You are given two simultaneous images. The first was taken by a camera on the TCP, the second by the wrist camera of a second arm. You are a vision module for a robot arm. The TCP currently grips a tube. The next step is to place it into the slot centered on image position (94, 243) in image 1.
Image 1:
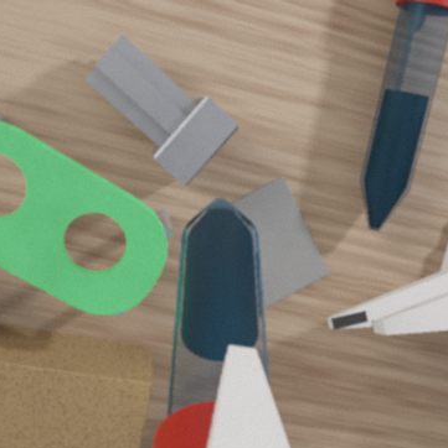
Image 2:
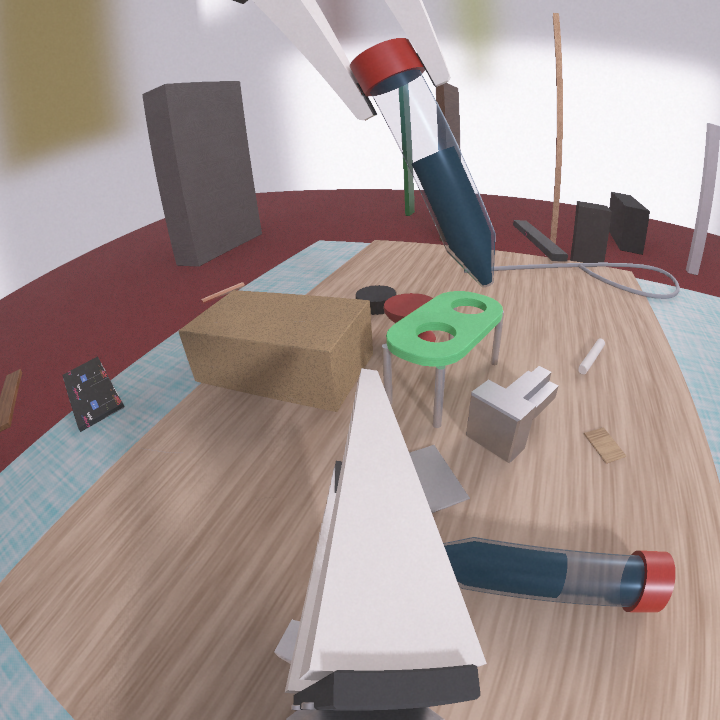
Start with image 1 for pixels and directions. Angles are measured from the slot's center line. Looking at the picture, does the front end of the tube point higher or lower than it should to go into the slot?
higher
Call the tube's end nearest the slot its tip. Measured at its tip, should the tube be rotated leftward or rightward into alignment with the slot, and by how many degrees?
Leftward, 6.2°
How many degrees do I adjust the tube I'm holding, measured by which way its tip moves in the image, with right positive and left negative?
-6.2°
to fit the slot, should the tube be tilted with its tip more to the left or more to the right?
left
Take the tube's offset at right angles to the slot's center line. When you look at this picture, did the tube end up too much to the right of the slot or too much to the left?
right
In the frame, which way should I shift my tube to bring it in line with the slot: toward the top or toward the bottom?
bottom
